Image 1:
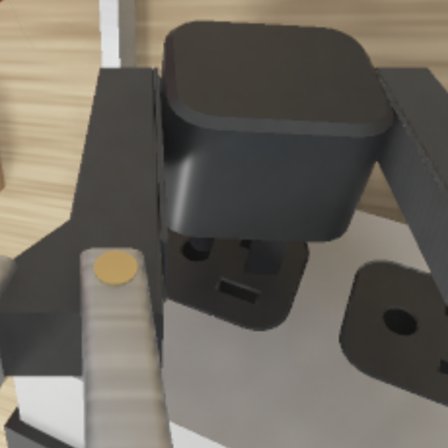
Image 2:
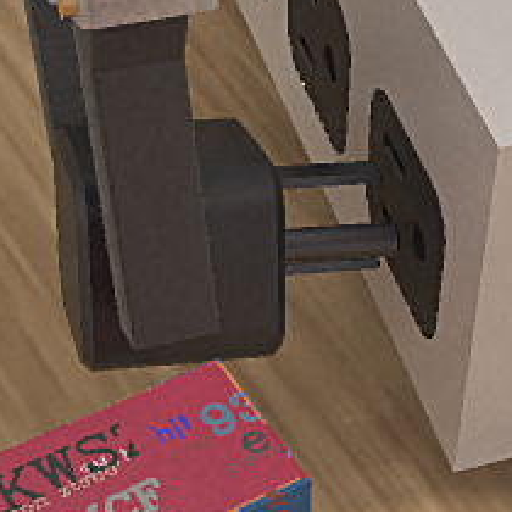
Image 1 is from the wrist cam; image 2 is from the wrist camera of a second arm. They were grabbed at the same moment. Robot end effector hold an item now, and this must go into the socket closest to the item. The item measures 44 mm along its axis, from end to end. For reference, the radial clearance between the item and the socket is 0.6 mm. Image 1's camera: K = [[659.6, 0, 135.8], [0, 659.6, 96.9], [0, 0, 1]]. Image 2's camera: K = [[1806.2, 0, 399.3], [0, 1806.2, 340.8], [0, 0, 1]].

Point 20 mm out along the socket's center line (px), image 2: [265, 241]
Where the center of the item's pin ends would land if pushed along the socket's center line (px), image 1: [229, 252]

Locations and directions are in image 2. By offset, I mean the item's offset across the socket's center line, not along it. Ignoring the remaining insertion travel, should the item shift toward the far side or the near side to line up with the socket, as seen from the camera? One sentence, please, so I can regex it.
It should shift toward the near side.

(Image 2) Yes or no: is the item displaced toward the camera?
No

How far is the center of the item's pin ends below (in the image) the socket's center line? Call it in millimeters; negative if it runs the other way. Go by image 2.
1

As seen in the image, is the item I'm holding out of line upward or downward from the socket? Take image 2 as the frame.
downward
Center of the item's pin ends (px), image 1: [230, 244]
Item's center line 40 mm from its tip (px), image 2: [98, 244]
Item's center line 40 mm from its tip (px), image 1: [269, 88]
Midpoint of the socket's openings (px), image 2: [403, 214]
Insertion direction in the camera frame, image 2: [0.94, -0.21, 0.27]

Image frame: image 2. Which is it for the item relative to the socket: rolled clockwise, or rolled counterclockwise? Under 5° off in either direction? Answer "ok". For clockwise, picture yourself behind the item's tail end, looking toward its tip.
Counterclockwise

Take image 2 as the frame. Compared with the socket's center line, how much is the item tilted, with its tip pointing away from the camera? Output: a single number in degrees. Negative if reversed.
-1
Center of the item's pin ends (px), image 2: [385, 225]
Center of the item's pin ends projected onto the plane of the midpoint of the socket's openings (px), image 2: [400, 222]
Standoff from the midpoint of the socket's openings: 2 mm
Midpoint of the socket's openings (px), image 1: [223, 258]

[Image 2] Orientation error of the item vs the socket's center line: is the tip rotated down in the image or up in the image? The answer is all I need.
Down

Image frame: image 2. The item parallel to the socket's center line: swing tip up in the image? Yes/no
Yes

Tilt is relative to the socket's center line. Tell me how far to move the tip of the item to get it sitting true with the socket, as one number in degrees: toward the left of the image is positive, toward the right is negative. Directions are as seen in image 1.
-5°

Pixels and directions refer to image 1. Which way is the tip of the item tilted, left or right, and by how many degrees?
Left, 5 degrees
